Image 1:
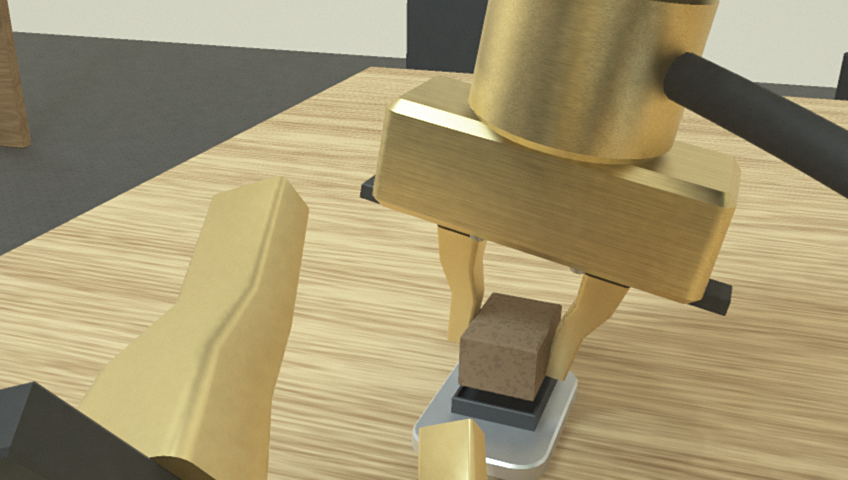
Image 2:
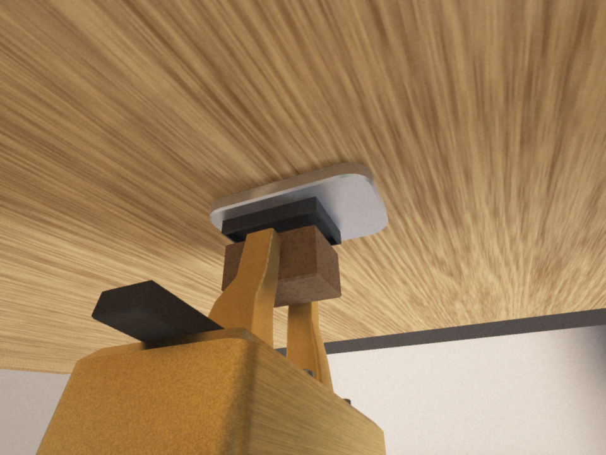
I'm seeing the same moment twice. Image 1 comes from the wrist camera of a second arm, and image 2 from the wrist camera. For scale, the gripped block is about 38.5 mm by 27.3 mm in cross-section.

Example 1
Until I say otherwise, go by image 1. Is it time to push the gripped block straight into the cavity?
Yes. It's lined up and straight, so slide it straight in.
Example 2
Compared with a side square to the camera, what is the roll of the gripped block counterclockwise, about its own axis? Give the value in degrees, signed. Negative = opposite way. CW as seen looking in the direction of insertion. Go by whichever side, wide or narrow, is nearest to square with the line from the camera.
-14
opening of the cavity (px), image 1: x=509, y=377
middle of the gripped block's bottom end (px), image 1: x=509, y=367
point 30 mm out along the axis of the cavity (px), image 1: x=513, y=305
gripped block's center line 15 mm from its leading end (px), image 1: x=512, y=331
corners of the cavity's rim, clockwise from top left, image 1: x=488, y=346, x=558, y=360, x=532, y=413, x=456, y=396
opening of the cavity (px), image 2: x=283, y=239
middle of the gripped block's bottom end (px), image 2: x=283, y=248
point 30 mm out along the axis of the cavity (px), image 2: x=283, y=309
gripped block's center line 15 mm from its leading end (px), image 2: x=283, y=282
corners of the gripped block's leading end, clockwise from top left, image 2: x=228, y=244, x=313, y=224, x=335, y=251, x=260, y=267
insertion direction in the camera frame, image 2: [-0.02, -0.87, 0.50]
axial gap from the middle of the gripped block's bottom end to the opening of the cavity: 4.2 mm
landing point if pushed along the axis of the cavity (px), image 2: x=283, y=239
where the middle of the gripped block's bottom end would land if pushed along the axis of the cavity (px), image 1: x=509, y=377
